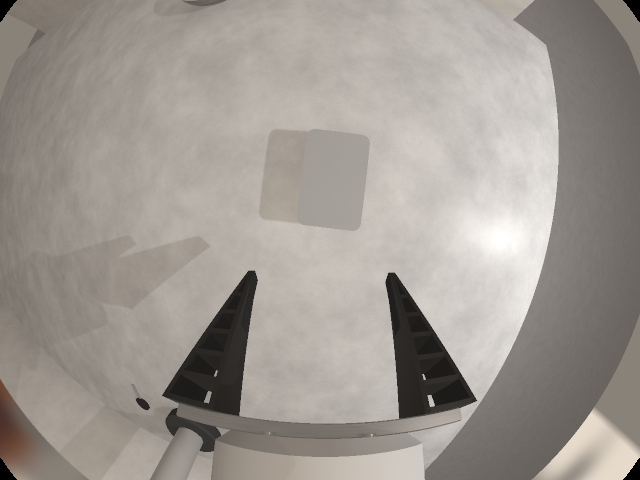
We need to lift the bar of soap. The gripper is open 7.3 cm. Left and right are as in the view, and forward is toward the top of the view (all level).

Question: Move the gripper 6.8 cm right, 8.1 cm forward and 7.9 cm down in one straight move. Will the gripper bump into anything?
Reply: Yes

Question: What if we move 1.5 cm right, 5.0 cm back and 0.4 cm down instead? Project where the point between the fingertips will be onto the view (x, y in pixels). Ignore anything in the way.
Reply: (345, 349)

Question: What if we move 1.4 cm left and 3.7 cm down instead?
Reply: (302, 262)

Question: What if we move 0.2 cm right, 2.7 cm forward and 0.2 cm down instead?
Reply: (325, 227)

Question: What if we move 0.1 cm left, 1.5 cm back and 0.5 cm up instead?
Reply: (320, 305)

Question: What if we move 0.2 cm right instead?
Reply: (325, 277)

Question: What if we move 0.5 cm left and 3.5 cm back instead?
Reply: (312, 333)

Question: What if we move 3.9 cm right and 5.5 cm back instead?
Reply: (381, 357)

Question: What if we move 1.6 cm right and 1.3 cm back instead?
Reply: (350, 298)
